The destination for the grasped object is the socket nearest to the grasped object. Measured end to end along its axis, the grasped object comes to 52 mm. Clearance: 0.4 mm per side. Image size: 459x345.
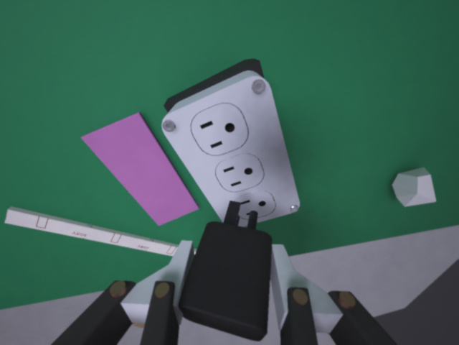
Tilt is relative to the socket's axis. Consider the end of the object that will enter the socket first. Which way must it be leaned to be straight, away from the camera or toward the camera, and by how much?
Away from the camera, 4°

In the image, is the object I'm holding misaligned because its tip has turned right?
Yes

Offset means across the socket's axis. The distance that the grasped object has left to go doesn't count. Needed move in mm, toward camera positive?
9.9 mm

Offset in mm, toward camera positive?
-9.9 mm

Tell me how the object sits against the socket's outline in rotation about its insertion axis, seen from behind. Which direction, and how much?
Clockwise, 23 degrees

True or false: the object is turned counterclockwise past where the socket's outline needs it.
False

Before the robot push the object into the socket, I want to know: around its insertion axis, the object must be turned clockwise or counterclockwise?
Counterclockwise
